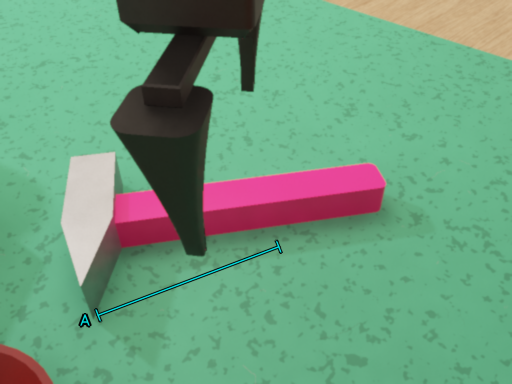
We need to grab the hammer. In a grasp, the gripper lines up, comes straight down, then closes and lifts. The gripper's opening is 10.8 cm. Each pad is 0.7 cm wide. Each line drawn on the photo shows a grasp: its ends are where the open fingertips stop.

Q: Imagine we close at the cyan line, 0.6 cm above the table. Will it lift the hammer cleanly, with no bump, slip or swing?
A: No.
